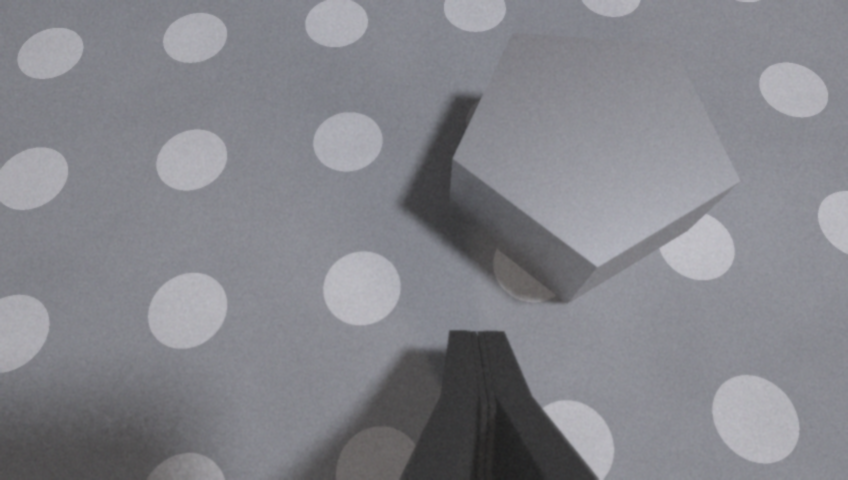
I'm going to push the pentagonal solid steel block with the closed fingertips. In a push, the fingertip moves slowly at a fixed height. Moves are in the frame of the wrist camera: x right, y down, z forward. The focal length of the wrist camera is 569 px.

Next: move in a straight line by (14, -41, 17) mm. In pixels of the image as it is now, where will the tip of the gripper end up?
(527, 195)

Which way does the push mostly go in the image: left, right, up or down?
up

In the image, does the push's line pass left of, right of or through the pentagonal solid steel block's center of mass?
Left of it

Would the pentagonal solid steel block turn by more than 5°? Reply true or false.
true
